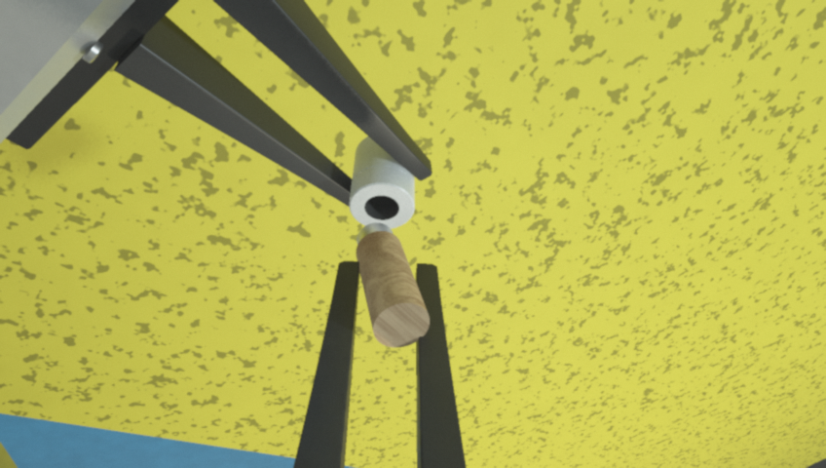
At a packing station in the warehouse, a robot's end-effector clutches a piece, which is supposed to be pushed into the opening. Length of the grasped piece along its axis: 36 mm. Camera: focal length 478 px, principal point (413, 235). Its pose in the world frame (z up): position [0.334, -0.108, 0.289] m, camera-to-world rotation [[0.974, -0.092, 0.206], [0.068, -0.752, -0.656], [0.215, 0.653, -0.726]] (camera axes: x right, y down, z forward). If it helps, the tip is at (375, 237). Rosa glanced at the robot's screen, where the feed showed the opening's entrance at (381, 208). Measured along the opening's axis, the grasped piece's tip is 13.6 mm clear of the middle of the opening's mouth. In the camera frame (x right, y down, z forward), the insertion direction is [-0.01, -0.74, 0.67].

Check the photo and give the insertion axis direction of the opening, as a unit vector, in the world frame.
[0.20, 0.12, -0.97]
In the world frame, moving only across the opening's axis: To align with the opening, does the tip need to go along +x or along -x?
+x
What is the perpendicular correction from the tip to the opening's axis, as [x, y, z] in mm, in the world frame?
[1.4, -1.9, 0.1]
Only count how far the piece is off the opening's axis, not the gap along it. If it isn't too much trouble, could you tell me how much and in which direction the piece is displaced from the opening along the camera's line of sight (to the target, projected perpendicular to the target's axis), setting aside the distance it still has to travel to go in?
1.9 mm toward the camera
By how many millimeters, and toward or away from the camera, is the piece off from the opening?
1.9 mm toward the camera.
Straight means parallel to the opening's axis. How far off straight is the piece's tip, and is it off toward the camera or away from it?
18°, away from the camera
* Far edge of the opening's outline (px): (381, 220)
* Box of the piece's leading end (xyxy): [357, 222, 392, 252]
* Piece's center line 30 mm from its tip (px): (395, 306)
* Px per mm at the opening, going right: 3.4
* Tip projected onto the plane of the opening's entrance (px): (377, 203)
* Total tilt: 21 deg
